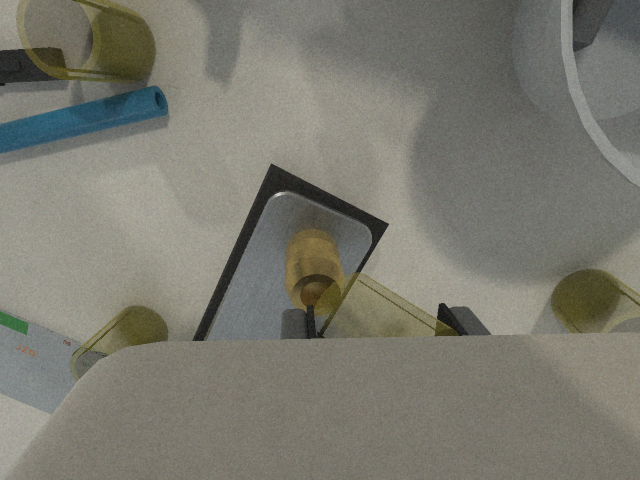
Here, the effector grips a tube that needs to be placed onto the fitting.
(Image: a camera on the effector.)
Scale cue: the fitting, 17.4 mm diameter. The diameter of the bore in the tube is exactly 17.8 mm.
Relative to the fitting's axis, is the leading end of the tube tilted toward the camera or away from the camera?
Toward
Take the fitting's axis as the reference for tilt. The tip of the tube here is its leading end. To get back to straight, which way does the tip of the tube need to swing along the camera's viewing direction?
Away from the camera
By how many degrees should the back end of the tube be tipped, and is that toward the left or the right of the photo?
33.7°, toward the left.
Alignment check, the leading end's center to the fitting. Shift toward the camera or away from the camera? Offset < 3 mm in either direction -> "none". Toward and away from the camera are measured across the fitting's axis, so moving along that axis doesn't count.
none
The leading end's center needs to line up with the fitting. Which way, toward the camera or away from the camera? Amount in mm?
Toward, 1.2 mm
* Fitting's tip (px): (316, 295)
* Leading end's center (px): (342, 310)
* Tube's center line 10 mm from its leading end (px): (370, 331)
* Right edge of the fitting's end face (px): (340, 292)
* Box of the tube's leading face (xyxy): [308, 272, 373, 347]
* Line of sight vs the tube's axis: 54.6°
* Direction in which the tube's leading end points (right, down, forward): [-0.61, -0.37, 0.70]
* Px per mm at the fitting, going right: 3.7
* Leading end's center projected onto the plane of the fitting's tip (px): (339, 295)
